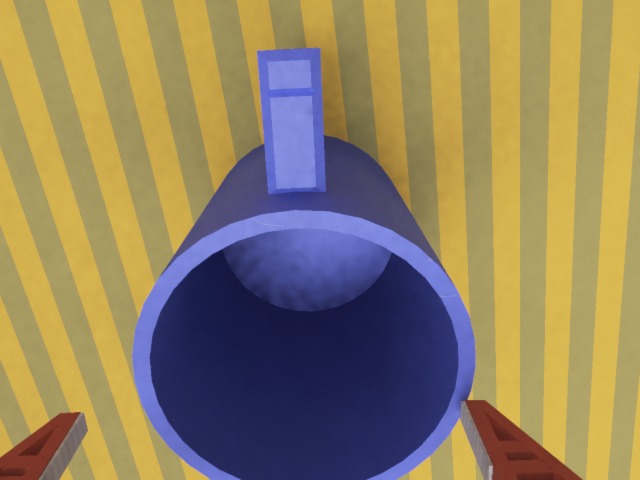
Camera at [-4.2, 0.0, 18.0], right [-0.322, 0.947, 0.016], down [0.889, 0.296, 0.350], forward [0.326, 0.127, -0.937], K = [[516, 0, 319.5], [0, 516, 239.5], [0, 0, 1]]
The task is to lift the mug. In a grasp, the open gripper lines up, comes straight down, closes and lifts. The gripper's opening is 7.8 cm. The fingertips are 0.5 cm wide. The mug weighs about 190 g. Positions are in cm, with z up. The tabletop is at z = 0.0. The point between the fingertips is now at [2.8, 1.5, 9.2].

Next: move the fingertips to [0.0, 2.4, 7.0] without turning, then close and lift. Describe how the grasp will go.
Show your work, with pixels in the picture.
Open fingertips: [181, 271] and [517, 261]
Their height above the table: 7.0 cm
Way in: a finger hits the mug at [156, 321].
Answer: A finger hits the mug on the way in.

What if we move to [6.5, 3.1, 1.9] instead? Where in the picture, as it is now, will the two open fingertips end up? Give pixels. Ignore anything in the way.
[191, 375] and [404, 369]

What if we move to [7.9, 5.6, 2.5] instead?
[245, 432] and [455, 426]

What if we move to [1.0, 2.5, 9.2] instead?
[147, 363] and [538, 351]

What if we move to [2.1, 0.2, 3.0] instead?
[125, 257] and [376, 250]
